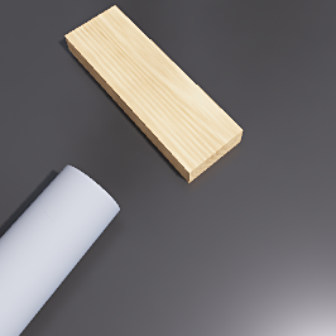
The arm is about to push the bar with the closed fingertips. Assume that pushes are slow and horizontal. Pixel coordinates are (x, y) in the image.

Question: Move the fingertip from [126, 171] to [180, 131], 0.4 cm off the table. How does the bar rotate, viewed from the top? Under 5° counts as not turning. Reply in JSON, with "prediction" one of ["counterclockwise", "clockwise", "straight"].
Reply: {"prediction": "counterclockwise"}
